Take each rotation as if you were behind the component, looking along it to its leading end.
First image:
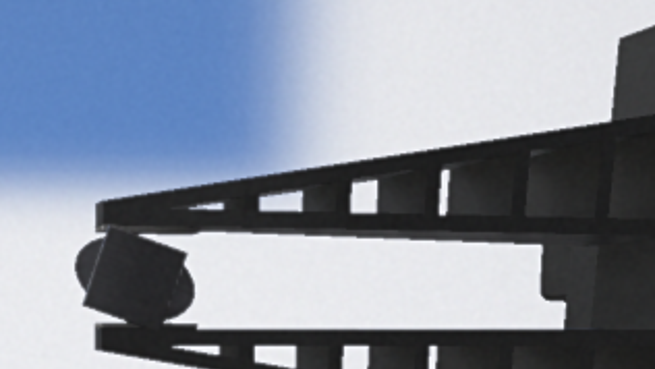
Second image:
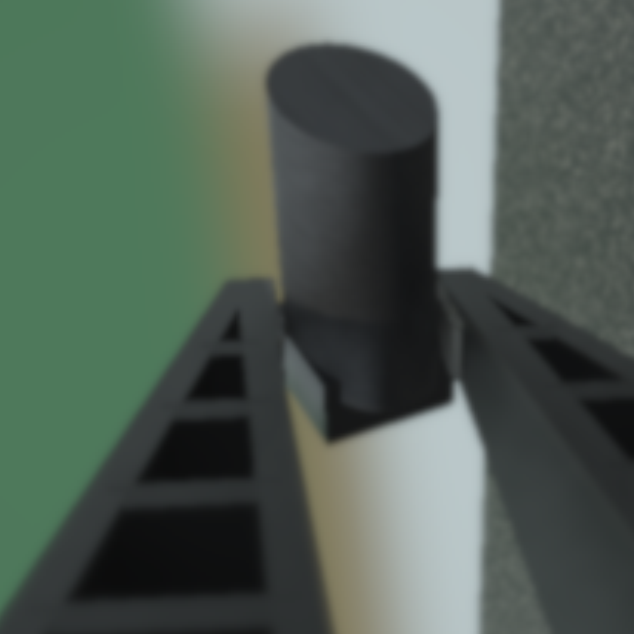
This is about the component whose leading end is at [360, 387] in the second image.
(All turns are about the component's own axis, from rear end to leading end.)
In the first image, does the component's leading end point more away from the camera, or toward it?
Toward

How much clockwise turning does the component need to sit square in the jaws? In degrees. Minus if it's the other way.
+19
